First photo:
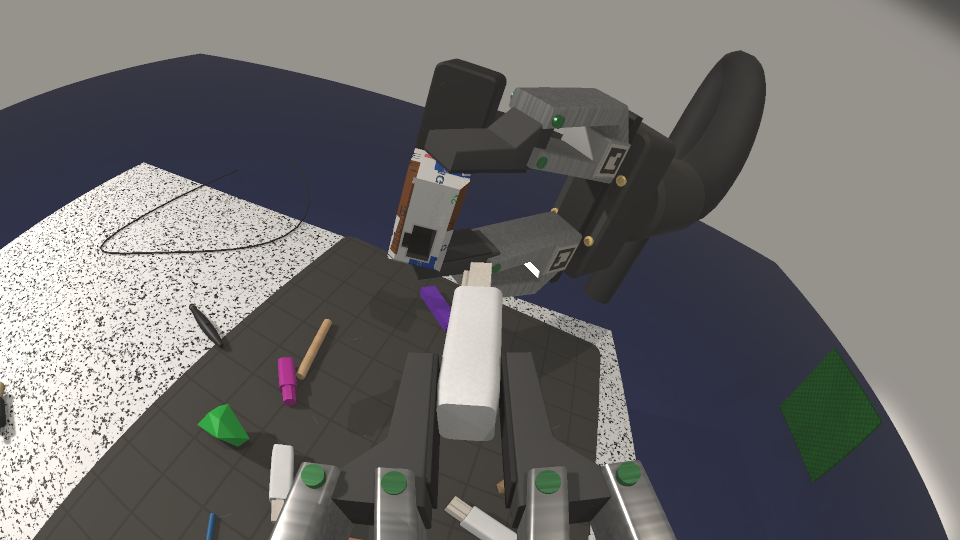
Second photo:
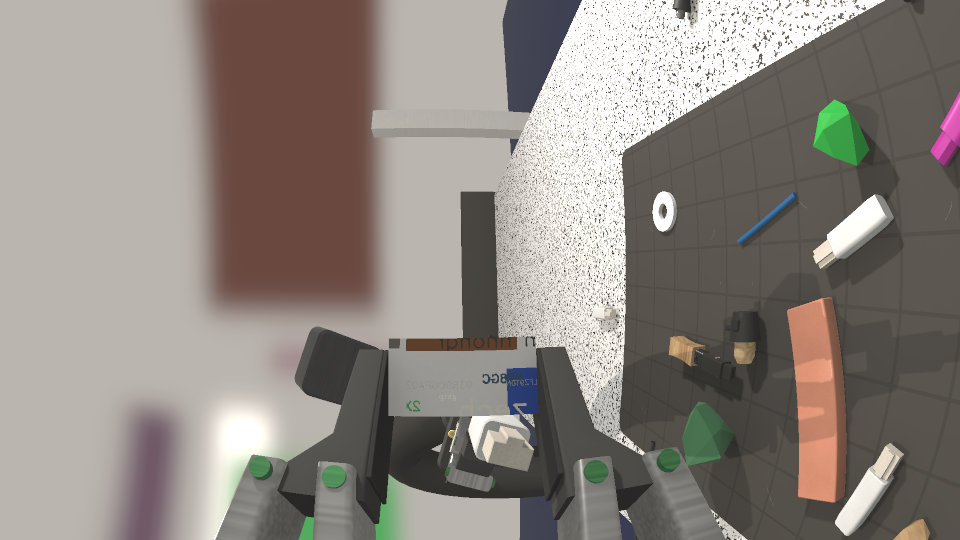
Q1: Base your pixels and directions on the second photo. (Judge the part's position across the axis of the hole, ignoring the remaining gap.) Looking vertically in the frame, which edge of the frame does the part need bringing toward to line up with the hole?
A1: The top edge
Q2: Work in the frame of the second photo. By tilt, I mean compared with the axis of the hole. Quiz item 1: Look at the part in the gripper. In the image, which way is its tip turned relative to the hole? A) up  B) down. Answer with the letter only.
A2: B
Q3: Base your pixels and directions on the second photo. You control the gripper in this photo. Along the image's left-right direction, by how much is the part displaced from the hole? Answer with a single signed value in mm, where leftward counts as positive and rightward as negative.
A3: -6.6 mm
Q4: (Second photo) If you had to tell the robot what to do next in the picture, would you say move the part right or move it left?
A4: I'd say move it left.
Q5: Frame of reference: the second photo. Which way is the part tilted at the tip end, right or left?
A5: Right
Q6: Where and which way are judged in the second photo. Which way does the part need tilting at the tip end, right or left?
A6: Left
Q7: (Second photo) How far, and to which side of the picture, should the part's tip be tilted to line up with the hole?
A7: 3° to the left
